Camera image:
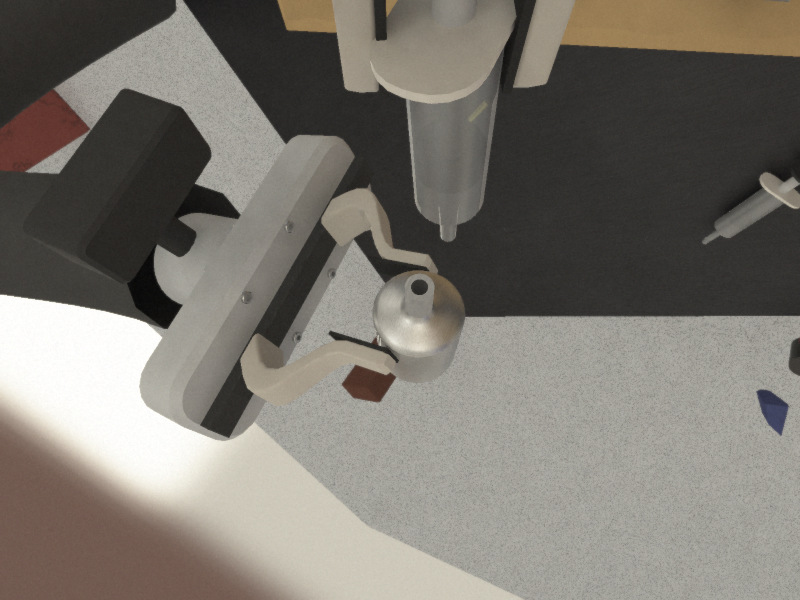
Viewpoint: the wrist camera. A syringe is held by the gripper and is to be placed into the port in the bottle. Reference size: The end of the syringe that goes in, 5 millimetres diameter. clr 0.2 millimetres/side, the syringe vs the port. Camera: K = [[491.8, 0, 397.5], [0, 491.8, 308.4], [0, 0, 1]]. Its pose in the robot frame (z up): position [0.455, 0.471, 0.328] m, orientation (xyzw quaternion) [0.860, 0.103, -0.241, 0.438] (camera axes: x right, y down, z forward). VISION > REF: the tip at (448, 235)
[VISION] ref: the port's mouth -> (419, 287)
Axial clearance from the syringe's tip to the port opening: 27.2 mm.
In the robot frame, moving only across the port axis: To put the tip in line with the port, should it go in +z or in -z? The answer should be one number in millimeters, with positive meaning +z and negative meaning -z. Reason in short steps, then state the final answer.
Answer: Move right ≈ -6.7 mm, along [0.91, -0.04, -0.41]
Move away from the camera ≈ -3.6 mm, along [-0.39, 0.27, -0.88]
z: -6.7 × -0.41 + -3.6 × -0.88 = 5.9 mm
=> 5.9
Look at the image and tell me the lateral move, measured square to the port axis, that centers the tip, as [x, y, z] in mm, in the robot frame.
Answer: [-4.7, -0.7, 6.0]
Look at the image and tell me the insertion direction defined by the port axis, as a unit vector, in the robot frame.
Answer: [-0.14, -0.96, -0.23]
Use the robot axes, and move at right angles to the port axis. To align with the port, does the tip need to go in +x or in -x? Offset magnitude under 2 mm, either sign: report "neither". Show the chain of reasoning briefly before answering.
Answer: Move right ≈ -6.7 mm, along [0.91, -0.04, -0.41]
Move away from the camera ≈ -3.6 mm, along [-0.39, 0.27, -0.88]
x: -6.7 × 0.91 + -3.6 × -0.39 = -4.7 mm
=> -x
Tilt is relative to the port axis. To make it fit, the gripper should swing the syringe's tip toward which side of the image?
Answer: Left
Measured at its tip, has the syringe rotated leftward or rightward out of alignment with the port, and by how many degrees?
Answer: Rightward, 3°
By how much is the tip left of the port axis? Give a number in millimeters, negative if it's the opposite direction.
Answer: -6.7
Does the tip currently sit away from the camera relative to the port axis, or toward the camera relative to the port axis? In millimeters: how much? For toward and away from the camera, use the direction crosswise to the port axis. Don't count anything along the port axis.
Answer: 3.6 mm away
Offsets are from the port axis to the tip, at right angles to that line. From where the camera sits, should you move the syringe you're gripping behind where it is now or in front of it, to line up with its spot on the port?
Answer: In front
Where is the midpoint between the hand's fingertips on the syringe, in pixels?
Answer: (443, 72)
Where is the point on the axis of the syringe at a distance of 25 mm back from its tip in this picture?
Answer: (449, 175)
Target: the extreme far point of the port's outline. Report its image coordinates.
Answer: (420, 279)
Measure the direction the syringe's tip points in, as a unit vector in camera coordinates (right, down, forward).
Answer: [0.08, 0.37, 0.93]
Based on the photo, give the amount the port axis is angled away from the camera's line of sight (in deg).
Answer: 23
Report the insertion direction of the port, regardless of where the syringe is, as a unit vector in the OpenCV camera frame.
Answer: [0.03, 0.36, 0.93]
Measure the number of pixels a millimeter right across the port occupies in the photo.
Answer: 3.2
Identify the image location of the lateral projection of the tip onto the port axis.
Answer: (421, 245)
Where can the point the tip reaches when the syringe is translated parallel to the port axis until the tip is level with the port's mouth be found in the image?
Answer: (442, 278)
